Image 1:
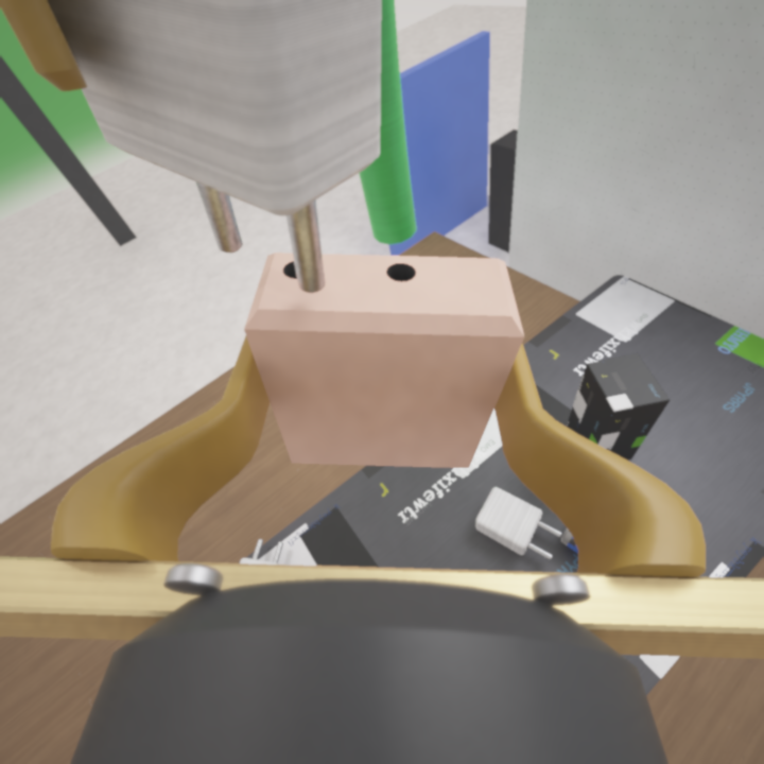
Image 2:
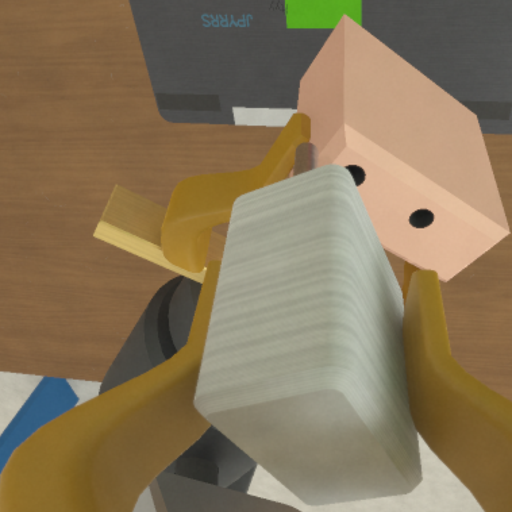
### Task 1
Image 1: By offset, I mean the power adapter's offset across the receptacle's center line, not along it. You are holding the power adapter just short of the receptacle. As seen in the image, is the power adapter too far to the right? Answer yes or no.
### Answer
No
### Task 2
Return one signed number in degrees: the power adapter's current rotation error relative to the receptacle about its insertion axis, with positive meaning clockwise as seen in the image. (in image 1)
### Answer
33.0
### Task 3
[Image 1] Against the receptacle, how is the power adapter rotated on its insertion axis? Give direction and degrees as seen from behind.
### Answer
Clockwise 33.0°
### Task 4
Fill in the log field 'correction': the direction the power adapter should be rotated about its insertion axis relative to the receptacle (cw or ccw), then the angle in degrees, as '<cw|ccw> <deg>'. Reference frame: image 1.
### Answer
ccw 33.0
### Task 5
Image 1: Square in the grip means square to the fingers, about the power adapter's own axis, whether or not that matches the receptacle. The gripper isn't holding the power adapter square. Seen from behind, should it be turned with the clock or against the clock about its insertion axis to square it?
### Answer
It should be turned with the clock.
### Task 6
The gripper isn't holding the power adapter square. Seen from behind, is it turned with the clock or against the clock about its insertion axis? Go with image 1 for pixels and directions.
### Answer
It's turned against the clock.
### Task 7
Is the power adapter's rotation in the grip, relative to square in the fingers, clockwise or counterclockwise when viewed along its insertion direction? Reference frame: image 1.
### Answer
Counterclockwise
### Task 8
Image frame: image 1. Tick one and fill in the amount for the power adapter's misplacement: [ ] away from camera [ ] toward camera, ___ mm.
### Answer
Toward camera, 0.8 mm
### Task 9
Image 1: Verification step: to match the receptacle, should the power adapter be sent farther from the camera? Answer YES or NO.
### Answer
YES
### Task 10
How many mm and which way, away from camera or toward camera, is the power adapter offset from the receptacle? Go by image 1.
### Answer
0.8 mm toward the camera.
